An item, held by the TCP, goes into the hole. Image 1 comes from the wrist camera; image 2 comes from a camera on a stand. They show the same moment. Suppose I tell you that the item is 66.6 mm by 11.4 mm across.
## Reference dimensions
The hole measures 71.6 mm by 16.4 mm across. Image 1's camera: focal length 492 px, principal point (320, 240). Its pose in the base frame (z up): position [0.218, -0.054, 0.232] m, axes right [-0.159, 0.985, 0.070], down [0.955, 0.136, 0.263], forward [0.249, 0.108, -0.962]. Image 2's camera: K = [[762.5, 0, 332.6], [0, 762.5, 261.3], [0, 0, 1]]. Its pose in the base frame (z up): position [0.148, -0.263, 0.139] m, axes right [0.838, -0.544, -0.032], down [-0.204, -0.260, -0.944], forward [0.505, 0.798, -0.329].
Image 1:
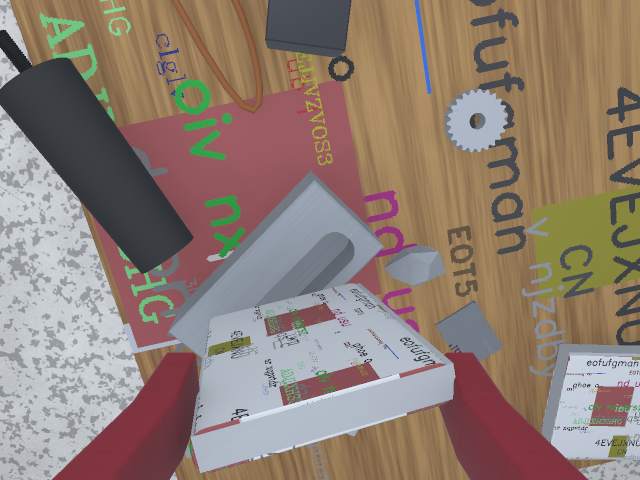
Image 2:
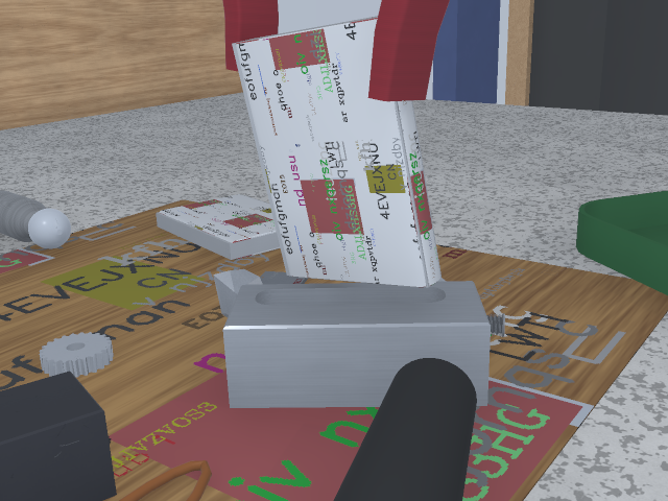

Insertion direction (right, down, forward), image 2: [0.03, 0.94, 0.33]
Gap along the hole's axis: 7 mm
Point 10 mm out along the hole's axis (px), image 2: (349, 270)
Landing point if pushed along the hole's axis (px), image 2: (361, 293)
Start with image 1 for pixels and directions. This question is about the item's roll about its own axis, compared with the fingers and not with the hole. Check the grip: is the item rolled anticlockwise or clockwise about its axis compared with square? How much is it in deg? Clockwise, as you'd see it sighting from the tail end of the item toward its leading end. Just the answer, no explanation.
Anticlockwise, 12°
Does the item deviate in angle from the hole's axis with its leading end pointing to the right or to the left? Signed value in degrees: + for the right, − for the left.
-6
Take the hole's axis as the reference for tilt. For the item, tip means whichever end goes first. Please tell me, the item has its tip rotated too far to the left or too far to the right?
Too far to the left.
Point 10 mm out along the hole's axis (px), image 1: (290, 305)
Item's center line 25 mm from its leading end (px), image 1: (294, 331)
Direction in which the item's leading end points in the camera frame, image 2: [0.20, 0.92, 0.33]
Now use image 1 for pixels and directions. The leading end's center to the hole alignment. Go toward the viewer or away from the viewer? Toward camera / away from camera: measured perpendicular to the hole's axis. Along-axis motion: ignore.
Toward
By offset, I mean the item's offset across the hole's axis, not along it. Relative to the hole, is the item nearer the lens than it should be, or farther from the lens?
Farther
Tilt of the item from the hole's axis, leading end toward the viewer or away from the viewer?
Away
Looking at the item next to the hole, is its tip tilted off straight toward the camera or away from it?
Its tip is tilted off away from the camera.
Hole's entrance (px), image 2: (349, 295)
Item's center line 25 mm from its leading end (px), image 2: (348, 213)
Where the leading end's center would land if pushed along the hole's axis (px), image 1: (286, 305)
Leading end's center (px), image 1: (286, 312)
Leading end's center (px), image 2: (360, 276)
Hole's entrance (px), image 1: (290, 296)
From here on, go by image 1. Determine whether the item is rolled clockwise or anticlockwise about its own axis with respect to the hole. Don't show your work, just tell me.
Clockwise
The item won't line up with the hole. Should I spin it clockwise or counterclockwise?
Spin it 35° counterclockwise.
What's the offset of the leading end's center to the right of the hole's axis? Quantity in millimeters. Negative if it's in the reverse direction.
-2
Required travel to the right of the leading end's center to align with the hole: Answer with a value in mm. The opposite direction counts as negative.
2
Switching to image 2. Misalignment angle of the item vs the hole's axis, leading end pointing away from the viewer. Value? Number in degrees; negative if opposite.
0
